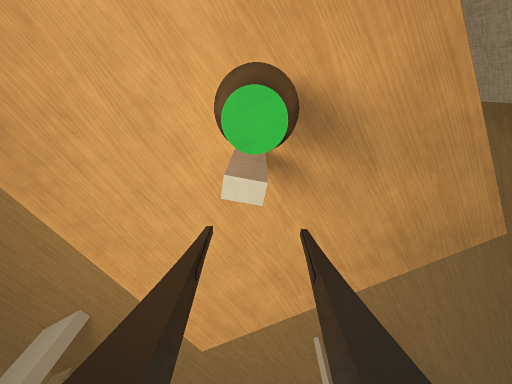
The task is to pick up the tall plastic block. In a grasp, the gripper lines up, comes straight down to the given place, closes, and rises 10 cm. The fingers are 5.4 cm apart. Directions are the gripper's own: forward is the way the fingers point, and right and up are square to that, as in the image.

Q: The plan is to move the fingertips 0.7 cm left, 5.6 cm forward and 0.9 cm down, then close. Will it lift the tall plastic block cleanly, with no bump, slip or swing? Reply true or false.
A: false

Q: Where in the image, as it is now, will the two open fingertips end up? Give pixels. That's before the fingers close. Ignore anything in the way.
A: (218, 200) and (280, 202)

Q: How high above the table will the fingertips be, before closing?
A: 7.7 cm
